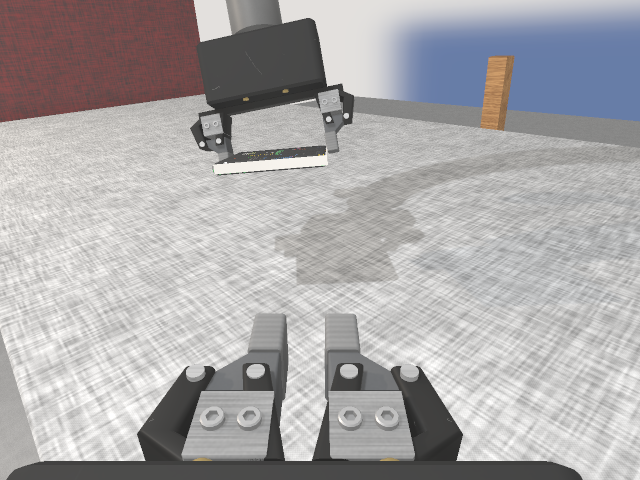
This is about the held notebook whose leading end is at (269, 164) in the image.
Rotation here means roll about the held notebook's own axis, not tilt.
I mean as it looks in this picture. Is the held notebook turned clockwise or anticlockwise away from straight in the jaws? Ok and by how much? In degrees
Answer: 6 deg clockwise
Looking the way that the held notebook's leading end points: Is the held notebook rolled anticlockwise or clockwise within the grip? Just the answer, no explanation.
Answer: Anticlockwise
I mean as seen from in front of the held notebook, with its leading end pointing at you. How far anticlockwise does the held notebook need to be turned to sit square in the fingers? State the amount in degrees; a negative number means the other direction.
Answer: 6
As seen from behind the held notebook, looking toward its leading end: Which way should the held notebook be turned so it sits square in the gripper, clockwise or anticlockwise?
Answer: Clockwise
